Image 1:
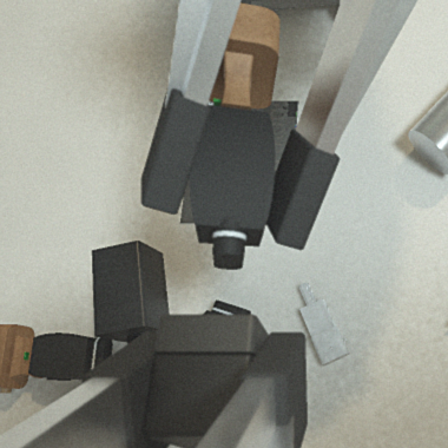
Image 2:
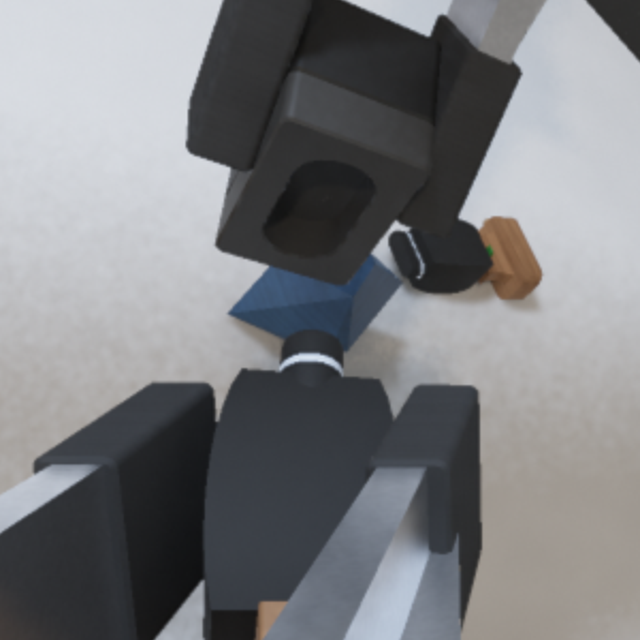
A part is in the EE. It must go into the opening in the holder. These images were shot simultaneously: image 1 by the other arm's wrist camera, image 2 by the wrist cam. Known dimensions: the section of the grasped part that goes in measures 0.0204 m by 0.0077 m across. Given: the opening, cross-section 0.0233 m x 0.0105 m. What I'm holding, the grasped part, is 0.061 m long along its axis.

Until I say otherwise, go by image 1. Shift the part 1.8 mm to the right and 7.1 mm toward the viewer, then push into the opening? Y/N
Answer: No. Swing the part's back end 3° to the right and 12° away from the viewer, pivoting on its tip. Twist it 15° clockwise, as seen from its back end. Then make that move, and slide it straight in.
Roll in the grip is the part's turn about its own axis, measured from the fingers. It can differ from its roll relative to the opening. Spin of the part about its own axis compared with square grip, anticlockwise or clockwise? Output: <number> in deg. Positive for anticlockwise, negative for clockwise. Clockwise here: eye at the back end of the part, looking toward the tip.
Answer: -16
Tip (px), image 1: (228, 262)
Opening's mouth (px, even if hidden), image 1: (227, 336)
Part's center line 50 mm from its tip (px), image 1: (237, 81)
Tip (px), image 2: (309, 377)
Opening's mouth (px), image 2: (317, 213)
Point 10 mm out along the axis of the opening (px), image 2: (308, 274)
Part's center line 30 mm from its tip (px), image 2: (294, 585)
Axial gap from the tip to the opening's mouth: 21.5 mm
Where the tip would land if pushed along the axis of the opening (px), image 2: (328, 244)
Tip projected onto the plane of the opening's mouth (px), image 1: (219, 344)
